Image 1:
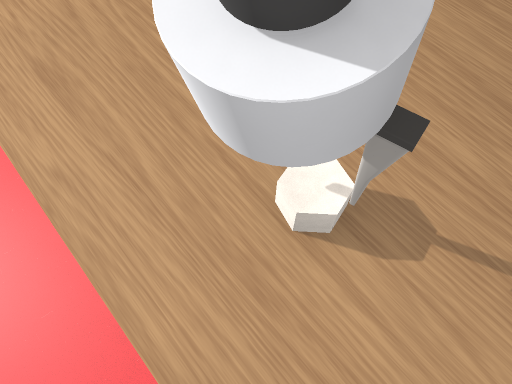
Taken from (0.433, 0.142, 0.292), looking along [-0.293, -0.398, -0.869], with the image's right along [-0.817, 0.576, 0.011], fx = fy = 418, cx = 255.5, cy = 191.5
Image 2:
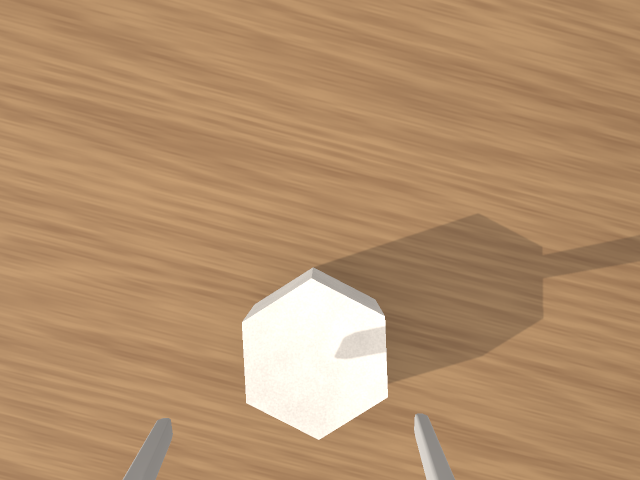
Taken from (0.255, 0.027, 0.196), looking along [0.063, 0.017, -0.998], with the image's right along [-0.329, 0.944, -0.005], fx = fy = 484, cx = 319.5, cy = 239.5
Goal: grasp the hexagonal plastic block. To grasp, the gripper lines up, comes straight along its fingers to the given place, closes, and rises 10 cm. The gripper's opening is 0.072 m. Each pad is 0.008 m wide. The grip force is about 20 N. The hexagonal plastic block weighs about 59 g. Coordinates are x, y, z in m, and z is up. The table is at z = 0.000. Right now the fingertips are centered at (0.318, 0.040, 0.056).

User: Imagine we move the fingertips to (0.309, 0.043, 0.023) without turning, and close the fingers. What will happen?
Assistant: It's held firmly, and lifts cleanly.

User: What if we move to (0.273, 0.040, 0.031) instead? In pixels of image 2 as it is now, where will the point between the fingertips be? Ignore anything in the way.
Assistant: (340, 270)

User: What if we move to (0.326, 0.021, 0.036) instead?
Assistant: (236, 403)

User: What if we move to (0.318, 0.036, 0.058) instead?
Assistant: (279, 423)

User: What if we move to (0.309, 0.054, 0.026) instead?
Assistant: (342, 377)

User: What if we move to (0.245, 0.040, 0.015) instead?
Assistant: (363, 194)
